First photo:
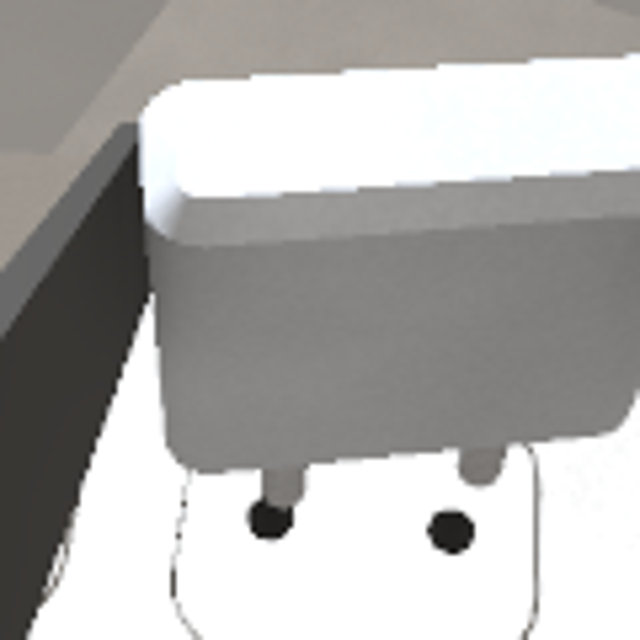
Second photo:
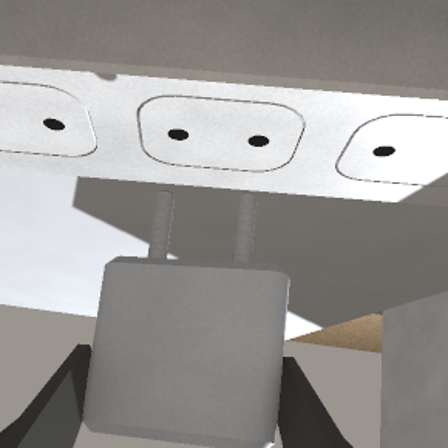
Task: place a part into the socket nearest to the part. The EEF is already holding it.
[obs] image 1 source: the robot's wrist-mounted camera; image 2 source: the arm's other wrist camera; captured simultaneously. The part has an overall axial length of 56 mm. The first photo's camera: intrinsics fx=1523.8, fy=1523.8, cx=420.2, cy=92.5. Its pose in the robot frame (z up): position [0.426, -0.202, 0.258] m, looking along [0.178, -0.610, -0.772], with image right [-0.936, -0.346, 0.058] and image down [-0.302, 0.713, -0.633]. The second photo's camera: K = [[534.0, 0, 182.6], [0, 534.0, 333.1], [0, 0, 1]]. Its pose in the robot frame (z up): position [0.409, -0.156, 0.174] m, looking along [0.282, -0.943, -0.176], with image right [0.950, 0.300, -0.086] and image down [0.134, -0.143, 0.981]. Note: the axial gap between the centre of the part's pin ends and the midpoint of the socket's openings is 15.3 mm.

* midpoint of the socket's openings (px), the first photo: (361, 524)
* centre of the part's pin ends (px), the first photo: (382, 479)
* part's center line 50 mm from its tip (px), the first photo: (432, 174)
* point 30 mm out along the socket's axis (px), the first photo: (370, 385)
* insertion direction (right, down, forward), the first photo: [-0.06, 0.63, 0.77]
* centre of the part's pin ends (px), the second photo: (206, 194)
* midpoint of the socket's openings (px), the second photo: (218, 137)
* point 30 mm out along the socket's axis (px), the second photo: (208, 259)
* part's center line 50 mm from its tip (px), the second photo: (179, 415)
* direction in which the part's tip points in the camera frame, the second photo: [0.12, -0.98, 0.18]
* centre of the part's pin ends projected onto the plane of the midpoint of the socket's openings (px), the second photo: (211, 132)
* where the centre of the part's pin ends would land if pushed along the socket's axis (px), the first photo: (376, 543)
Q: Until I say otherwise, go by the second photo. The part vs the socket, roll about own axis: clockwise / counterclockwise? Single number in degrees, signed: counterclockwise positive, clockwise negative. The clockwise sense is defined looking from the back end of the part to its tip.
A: 12
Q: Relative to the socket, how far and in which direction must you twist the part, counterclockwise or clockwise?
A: Twist it 12° clockwise.
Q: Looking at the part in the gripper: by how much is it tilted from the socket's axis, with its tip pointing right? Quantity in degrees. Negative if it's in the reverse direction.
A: 2
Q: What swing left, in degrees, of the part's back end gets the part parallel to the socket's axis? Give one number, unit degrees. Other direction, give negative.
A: -2
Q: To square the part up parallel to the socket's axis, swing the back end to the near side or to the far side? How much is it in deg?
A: 0°
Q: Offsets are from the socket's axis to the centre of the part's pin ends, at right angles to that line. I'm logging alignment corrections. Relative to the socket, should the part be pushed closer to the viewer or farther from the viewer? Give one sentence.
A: It should be pushed farther from the viewer.
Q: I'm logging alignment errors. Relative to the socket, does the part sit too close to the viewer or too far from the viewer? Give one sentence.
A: It sits too close to the viewer.
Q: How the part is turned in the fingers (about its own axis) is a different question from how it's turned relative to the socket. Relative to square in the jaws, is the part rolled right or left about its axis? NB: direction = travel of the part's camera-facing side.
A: left
